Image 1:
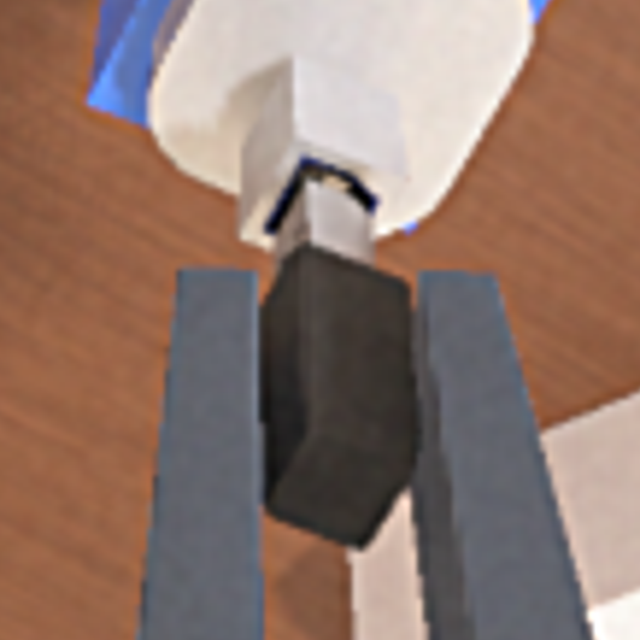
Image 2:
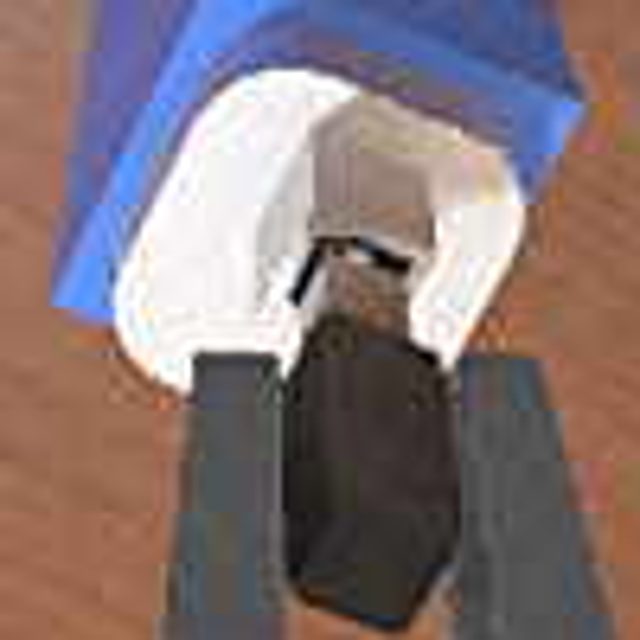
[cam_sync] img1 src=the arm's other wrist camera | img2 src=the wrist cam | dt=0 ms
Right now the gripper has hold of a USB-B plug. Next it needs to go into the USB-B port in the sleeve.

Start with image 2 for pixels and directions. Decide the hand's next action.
It's lined up and straight, so push it straight in.
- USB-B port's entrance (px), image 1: (323, 209)
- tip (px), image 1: (324, 224)
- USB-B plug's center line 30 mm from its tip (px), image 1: (336, 446)
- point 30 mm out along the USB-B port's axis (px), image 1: (336, 427)
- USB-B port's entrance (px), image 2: (346, 286)
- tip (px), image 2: (347, 299)
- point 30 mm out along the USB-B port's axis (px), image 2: (365, 503)
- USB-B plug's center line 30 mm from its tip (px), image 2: (369, 523)
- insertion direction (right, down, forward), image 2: [-0.01, -0.30, 0.95]
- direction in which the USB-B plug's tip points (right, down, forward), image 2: [-0.01, -0.31, 0.95]
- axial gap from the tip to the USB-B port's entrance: 2.2 mm
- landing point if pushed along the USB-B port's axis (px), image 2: (346, 285)
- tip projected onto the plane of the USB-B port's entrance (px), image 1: (323, 210)
